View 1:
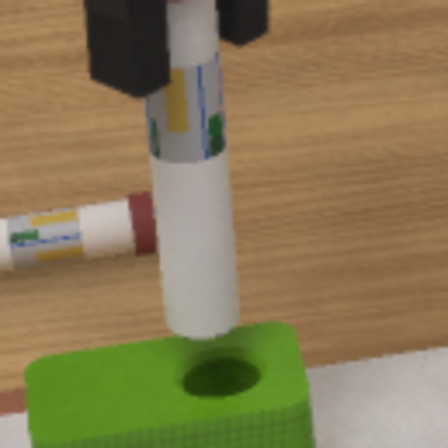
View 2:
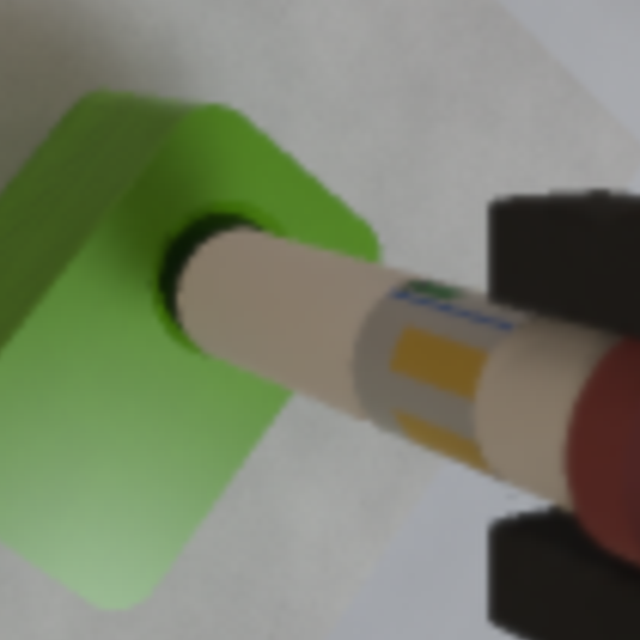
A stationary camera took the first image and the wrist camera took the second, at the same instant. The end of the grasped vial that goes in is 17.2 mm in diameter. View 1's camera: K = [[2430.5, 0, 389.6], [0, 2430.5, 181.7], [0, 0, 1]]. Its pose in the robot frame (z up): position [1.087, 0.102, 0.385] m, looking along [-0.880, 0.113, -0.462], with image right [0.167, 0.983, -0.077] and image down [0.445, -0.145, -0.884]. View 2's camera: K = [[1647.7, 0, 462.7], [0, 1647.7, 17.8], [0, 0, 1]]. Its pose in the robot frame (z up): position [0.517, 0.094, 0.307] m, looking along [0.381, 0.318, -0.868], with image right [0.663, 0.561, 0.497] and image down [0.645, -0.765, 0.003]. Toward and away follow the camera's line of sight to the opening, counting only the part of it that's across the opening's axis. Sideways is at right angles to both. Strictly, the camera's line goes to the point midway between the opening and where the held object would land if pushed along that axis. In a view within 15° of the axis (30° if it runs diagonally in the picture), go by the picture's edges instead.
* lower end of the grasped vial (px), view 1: (203, 320)
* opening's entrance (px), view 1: (220, 371)
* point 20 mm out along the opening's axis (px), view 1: (210, 297)
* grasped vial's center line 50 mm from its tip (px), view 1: (186, 130)
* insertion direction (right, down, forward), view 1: [0.08, 0.88, 0.46]
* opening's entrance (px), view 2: (225, 278)
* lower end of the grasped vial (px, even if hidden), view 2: (234, 292)
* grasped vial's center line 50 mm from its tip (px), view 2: (437, 363)
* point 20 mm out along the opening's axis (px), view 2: (282, 300)
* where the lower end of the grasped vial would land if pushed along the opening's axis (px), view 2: (201, 279)
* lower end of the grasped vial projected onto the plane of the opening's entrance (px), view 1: (209, 367)

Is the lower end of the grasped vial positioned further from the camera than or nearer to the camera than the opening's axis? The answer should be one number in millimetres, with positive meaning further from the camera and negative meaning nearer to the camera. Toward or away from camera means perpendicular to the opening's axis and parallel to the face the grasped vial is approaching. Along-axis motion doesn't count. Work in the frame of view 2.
-3.4

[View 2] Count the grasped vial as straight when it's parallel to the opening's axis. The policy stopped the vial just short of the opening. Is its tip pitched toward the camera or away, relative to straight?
Its tip is pitched toward the camera.
